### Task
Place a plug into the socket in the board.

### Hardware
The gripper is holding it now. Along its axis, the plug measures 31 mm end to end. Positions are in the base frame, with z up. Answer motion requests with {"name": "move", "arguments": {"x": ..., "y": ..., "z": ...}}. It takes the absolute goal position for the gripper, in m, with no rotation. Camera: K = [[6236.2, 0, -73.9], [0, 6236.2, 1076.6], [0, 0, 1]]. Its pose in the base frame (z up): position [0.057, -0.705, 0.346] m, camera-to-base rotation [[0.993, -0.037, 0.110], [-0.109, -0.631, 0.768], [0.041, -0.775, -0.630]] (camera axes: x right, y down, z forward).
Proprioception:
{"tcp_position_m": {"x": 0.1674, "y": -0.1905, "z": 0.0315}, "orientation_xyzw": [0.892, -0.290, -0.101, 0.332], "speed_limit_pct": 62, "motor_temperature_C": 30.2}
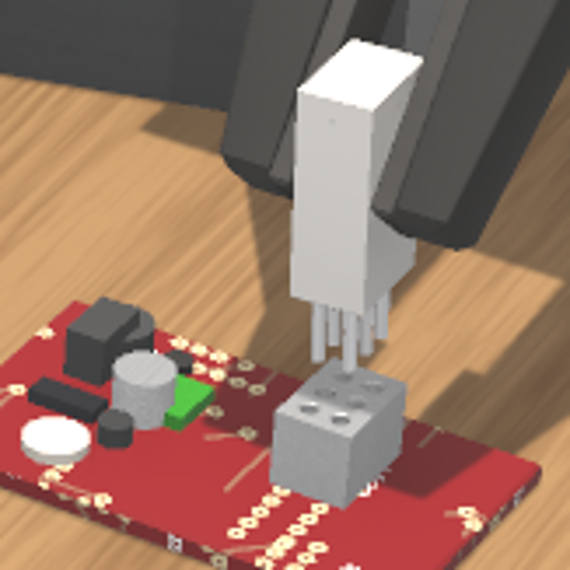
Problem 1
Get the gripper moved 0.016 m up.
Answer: {"name": "move", "arguments": {"x": 0.1674, "y": -0.1905, "z": 0.0475}}
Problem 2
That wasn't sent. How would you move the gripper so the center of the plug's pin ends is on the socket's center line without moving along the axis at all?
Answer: {"name": "move", "arguments": {"x": 0.1665, "y": -0.1936, "z": 0.0315}}
